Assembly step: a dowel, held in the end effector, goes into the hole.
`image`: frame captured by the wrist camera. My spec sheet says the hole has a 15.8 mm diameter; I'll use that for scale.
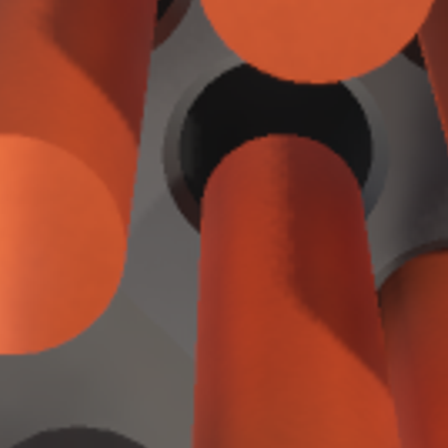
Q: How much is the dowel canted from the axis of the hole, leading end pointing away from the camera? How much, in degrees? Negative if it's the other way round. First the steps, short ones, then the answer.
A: If it were straight, the dowel would be seen about 20° from end-on
It's seen about 20° from end-on
Its back end leans 20 - 20 = 0°
=> 0
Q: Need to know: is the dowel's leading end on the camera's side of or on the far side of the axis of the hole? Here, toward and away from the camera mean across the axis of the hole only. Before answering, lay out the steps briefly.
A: Leading end at (282, 211), hole at (276, 155)
Gap along the axis ≈ 9.4 mm
Pushed straight in, it lands at (280, 170)
Its miss has a component of 15.4 px away from the camera
Scale that way ≈ 11.69 px/mm
Offset = 15.4 / 11.69 = 1.3 mm
=> Far side
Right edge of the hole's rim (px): (373, 150)
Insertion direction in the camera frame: [0.00, -0.30, 0.95]
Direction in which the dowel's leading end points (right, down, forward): [0.00, -0.30, 0.95]
